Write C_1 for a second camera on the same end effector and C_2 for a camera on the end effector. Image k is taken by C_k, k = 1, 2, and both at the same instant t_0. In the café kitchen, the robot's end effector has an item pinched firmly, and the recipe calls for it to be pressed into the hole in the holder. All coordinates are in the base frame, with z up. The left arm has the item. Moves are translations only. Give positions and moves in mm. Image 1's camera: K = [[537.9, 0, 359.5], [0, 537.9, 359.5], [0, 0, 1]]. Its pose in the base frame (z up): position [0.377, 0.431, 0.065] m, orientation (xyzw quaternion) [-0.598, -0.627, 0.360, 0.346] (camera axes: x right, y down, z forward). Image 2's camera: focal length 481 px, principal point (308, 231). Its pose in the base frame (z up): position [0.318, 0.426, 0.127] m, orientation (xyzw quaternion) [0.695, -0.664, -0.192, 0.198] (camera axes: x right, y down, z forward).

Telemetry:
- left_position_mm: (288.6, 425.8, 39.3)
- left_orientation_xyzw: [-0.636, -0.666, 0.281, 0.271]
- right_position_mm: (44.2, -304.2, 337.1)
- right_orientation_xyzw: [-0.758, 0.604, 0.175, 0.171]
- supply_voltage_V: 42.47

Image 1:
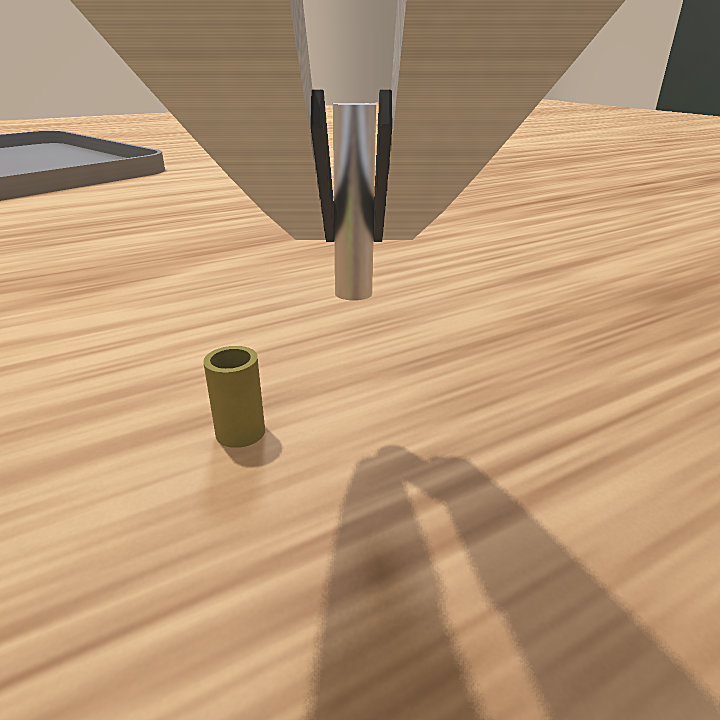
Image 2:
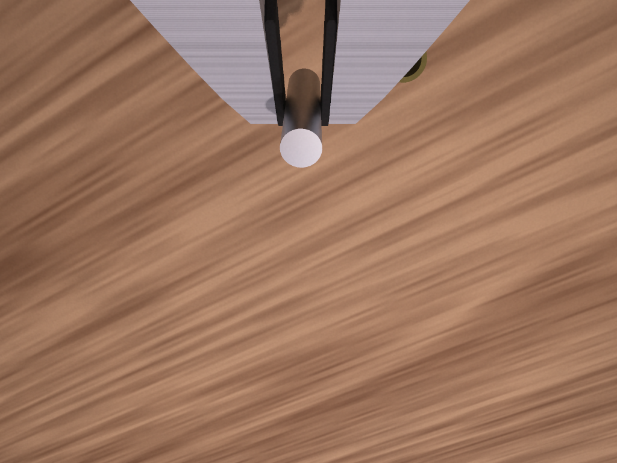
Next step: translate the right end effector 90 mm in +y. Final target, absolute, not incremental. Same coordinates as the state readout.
(44.2, -214.2, 337.1)

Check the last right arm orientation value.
[-0.758, 0.604, 0.175, 0.171]
